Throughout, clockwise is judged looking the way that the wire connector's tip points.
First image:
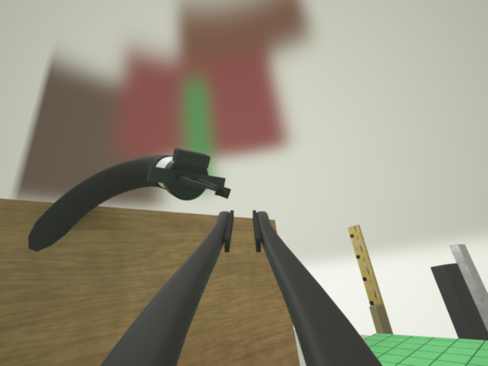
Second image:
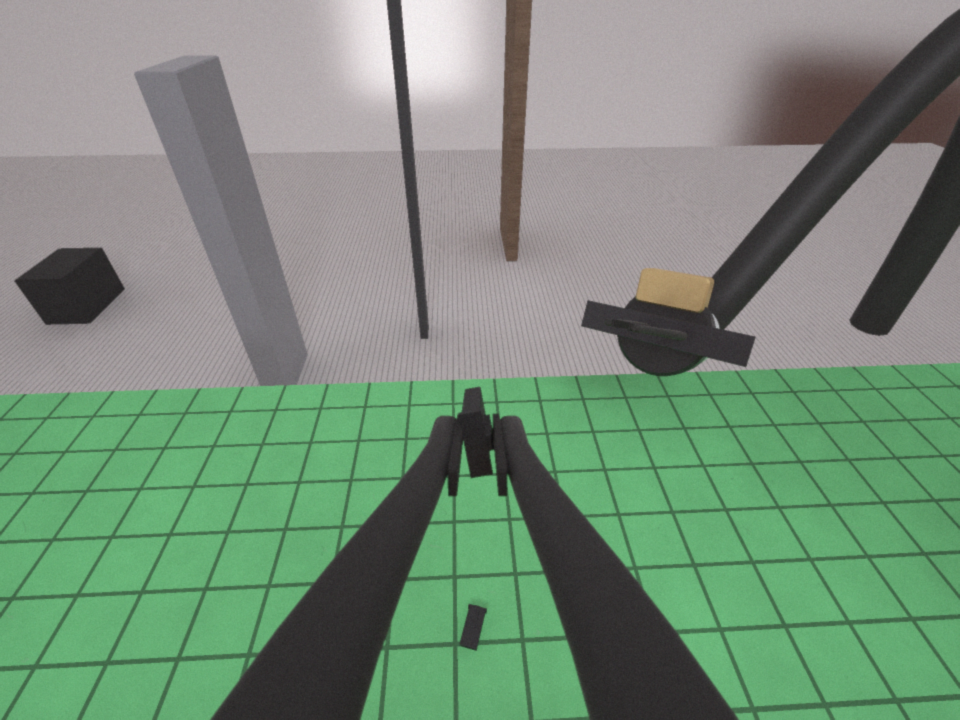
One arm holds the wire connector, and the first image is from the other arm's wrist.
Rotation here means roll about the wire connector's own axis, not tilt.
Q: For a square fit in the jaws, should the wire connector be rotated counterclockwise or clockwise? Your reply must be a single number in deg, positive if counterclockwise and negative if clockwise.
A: -10

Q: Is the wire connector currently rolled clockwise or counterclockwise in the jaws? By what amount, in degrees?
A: Counterclockwise, 10 degrees
